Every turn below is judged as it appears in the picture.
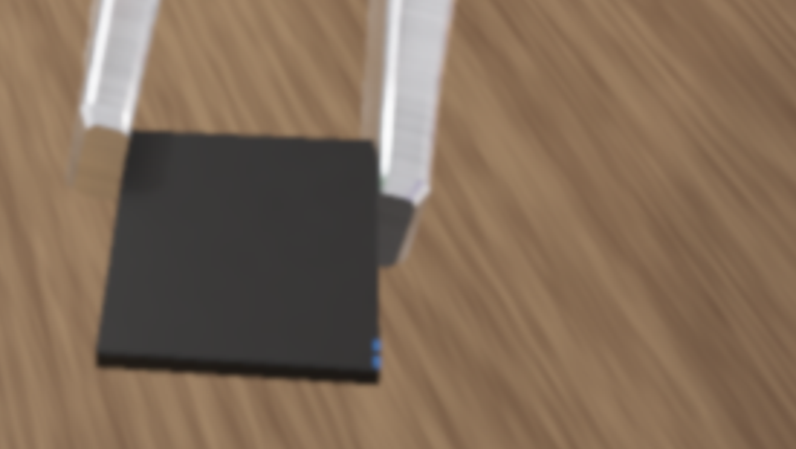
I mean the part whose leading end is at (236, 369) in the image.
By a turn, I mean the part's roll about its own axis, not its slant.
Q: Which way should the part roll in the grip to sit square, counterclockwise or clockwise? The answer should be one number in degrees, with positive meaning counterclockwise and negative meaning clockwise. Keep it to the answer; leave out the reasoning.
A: -12
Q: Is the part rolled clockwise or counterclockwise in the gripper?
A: counterclockwise
